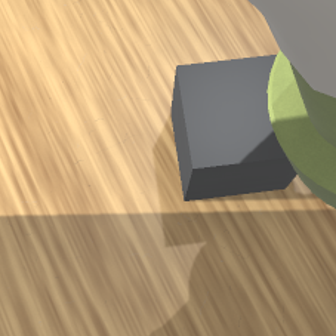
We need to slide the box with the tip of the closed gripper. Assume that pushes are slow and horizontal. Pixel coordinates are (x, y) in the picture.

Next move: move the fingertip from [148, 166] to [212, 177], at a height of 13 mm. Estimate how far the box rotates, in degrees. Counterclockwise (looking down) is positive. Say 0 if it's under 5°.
17
